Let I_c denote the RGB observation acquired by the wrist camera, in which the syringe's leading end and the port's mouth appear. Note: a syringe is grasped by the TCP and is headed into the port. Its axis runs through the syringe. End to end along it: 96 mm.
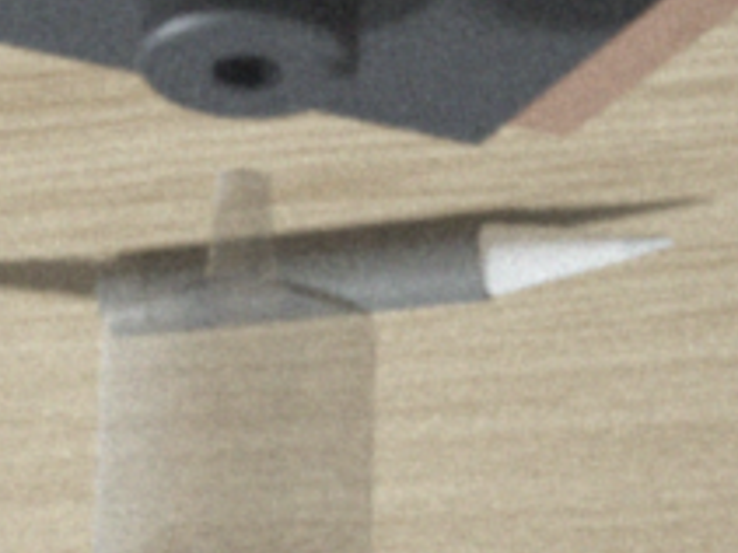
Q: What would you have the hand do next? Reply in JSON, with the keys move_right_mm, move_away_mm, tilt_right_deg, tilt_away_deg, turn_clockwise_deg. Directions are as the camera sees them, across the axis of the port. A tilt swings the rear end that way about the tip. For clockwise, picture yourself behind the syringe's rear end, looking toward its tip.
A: {"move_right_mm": 0.0, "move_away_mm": 0.2, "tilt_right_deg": 0, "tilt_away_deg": 0, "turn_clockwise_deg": 0}
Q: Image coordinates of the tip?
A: (244, 178)
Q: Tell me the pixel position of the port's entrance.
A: (247, 72)
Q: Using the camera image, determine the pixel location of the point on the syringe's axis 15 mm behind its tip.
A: (238, 373)
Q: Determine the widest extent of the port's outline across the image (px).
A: 75
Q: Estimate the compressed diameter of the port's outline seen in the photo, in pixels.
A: 36
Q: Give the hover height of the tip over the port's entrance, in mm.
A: 8.3
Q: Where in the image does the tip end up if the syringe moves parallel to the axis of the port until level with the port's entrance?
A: (247, 71)
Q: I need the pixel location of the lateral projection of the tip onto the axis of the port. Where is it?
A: (244, 179)
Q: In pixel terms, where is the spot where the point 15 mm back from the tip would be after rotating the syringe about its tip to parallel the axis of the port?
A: (238, 373)
